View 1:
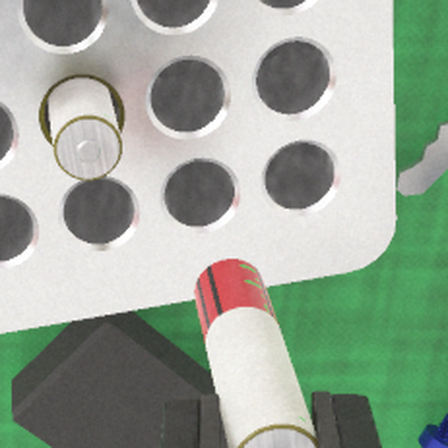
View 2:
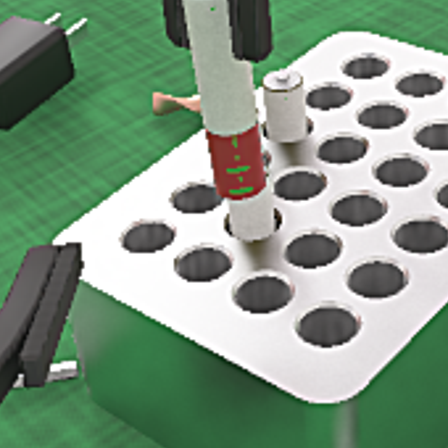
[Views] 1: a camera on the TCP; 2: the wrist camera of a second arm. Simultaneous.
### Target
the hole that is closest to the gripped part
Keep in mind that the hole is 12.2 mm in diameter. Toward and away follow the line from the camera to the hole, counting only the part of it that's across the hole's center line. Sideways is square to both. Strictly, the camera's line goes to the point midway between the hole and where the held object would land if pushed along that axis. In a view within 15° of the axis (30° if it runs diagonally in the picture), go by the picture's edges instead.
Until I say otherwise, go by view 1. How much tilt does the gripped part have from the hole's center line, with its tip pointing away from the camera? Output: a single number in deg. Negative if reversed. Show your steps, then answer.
If it were straight, the gripped part would be seen about 30° from end-on
It's seen about 29° from end-on
Its tail end leans 30 - 29 = 1° nearer to the camera, so its tip points further from the camera
Answer: 1

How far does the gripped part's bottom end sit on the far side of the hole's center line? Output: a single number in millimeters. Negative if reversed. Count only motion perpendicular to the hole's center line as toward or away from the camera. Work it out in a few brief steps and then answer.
View 1: tip at (228, 289), hole at (200, 196)
View 2: tip at (240, 186), hole at (262, 291)
Let g be the gap along the axis, d the offset away from view 1's camera, and s the offset to the right in view 1
s ≈ -0.9 mm
In view 1 it looks 14.4 mm out along the axis: 0.43 g + 0.9 d = 14.4
In view 2 it looks 21.4 mm out along the axis: 0.74 g - 0.57 d - 0.35 s = 21.4
Solving: g = 29.8 mm, d = 1.7 mm
Answer: 1.7

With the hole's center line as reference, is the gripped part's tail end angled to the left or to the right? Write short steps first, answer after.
Tip at (228, 289)
30 mm back along its center line: (259, 397)
If it were straight, that would be at (269, 399)
The difference has a component of 8.7 px to the left
At about 7.88 px/mm, that's 8.7 / 7.88 = 1.1 mm
Its tail end leans asin(1.1 / 30) = 2° that way, so its tip points to the right
Answer: Left
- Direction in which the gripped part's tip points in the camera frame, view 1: [-0.07, -0.53, 0.84]
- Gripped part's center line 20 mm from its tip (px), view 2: (227, 99)
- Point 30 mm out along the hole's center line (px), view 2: (249, 180)
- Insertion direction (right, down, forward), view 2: [0.13, 0.78, 0.62]
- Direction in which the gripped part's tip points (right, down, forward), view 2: [0.15, 0.80, 0.58]
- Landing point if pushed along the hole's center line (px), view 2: (255, 296)
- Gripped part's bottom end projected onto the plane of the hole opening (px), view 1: (199, 207)
